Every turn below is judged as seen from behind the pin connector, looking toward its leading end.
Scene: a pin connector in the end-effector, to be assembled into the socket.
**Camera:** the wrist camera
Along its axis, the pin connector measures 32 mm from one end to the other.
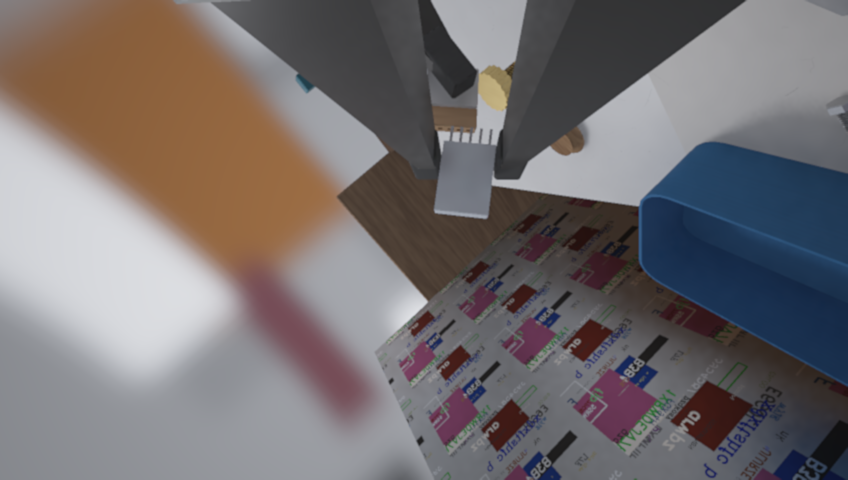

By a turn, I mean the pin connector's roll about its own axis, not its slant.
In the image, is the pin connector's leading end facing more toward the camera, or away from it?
Away
